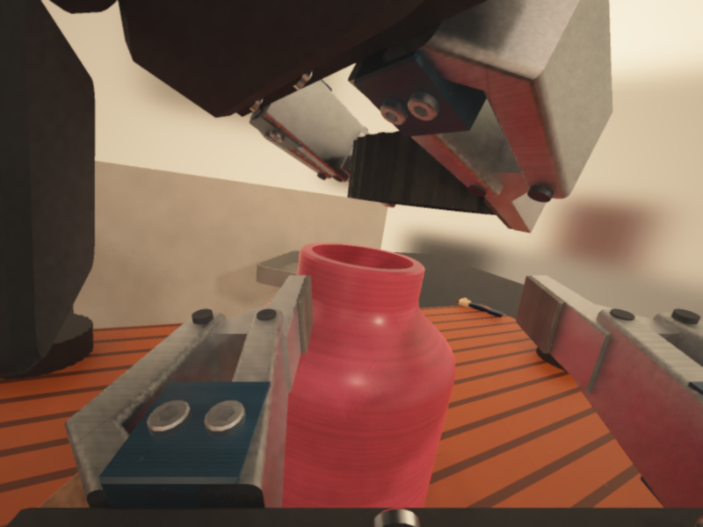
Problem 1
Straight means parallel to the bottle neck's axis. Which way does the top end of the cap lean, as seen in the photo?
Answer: Left
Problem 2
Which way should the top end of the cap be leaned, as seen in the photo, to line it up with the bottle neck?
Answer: Right
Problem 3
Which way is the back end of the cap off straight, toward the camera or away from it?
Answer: Away from the camera, by 1.7°.
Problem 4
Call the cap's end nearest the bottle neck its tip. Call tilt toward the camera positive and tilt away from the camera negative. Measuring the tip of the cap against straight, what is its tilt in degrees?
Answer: +1.7°
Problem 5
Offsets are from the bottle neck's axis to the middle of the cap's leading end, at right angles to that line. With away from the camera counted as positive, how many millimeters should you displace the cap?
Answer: 8.7 mm
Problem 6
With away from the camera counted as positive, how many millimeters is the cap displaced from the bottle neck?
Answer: -8.7 mm
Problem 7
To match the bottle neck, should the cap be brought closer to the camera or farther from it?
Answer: Farther
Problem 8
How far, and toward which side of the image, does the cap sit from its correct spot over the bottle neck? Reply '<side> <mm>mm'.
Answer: right 19.9mm
